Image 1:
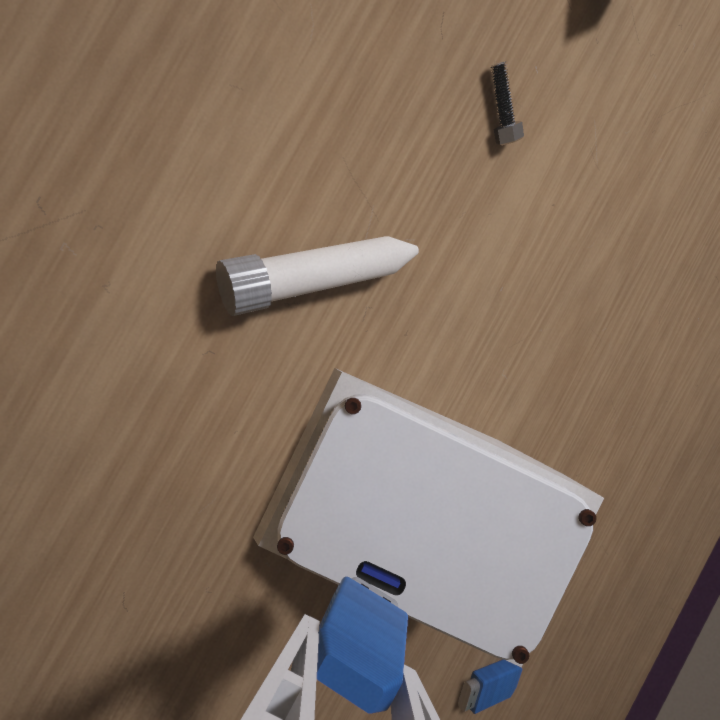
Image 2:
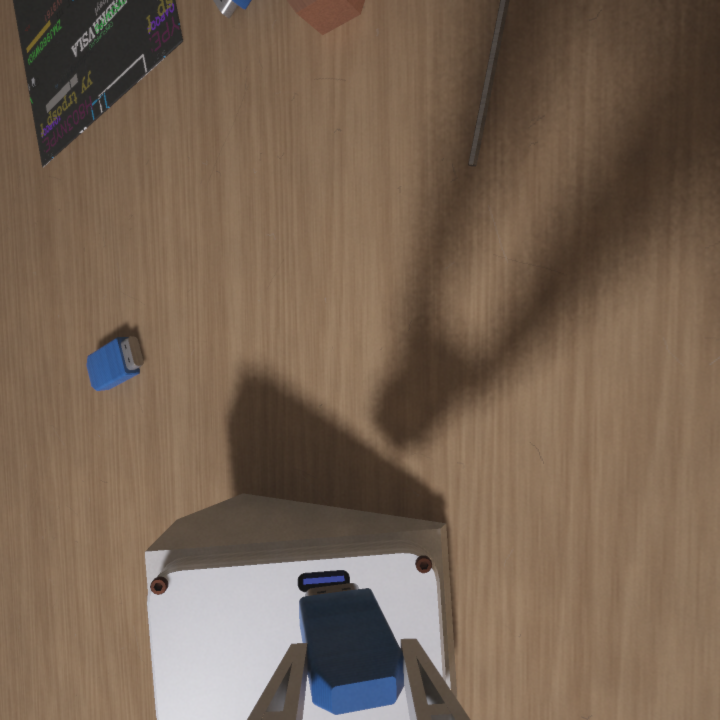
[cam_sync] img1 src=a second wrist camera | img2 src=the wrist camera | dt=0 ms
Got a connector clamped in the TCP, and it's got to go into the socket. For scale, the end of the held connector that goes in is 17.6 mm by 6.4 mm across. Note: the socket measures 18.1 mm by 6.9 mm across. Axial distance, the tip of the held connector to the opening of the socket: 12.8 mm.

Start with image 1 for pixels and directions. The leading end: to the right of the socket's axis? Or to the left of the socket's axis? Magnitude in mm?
3.7 mm left
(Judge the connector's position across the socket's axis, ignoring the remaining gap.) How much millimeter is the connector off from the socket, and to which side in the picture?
3.7 mm to the left
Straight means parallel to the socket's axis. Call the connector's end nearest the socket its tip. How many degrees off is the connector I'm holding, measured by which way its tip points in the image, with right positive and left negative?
9°
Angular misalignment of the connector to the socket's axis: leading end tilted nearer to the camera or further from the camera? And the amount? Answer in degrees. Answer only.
6 deg further
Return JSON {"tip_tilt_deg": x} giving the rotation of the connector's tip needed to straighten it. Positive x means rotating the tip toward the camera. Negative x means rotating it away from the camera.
{"tip_tilt_deg": 6}
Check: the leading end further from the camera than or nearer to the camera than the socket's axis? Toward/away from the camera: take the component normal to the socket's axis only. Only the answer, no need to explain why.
Nearer
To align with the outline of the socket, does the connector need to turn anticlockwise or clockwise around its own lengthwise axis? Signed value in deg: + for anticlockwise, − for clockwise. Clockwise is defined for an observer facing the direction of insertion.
+2
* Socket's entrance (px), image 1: (381, 578)
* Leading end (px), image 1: (372, 597)
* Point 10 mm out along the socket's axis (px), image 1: (383, 592)
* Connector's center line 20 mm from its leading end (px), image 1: (364, 627)
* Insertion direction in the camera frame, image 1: [-0.03, -0.03, 1.00]
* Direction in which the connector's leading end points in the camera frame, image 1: [0.14, 0.06, 0.99]
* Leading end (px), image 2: (332, 595)
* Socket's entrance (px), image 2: (323, 581)
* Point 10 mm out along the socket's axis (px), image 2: (322, 596)
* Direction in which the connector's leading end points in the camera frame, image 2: [-0.21, -0.02, 0.98]
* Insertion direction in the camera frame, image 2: [-0.03, -0.03, 1.00]
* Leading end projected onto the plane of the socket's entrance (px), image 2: (333, 576)
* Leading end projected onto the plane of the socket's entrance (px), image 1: (370, 578)
